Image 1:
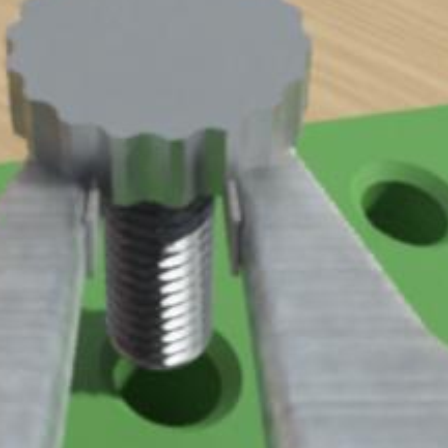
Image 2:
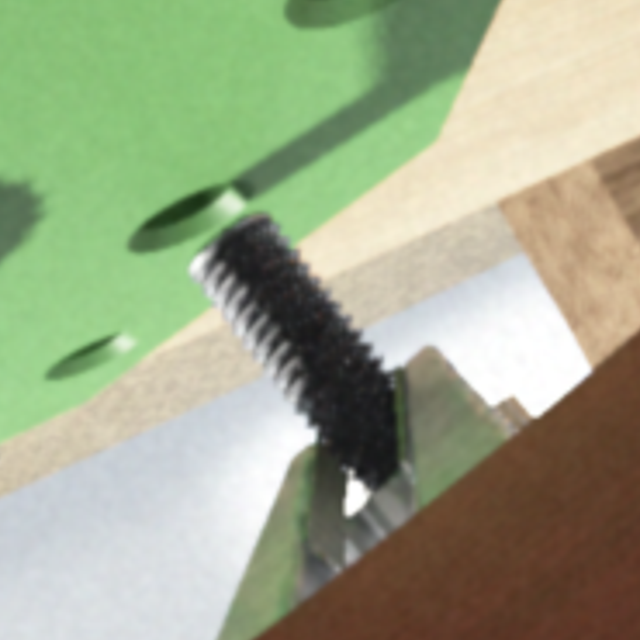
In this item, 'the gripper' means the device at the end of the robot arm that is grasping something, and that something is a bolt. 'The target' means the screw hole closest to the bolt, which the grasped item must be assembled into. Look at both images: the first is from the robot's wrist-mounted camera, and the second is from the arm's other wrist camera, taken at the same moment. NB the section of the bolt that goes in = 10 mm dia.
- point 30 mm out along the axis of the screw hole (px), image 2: (336, 502)

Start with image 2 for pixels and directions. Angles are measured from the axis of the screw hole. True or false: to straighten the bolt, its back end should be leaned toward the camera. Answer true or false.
false
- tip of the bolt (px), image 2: (228, 242)
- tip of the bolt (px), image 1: (159, 328)
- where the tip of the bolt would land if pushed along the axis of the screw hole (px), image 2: (212, 210)
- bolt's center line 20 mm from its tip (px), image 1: (158, 171)
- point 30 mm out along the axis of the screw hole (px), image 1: (241, 130)
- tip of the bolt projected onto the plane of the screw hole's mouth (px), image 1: (152, 354)
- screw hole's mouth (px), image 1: (171, 368)
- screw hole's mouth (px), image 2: (191, 217)

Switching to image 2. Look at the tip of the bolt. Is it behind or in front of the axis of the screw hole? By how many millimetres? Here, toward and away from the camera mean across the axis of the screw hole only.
0.8 mm behind
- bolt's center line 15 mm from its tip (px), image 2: (324, 366)

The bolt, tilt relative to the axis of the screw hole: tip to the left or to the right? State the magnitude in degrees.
10° left

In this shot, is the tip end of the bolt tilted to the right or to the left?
It's tilted to the left.
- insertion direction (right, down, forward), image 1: [-0.19, 0.83, 0.53]
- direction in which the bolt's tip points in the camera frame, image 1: [0.00, 0.84, 0.54]

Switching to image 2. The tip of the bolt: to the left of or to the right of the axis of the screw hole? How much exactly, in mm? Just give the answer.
2.1 mm right

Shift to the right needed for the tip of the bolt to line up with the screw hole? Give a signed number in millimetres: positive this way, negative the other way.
-2.1

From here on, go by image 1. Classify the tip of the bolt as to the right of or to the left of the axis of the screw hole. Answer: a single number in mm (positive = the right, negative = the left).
-2.1

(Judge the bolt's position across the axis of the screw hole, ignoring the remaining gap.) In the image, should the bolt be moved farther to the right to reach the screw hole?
Yes
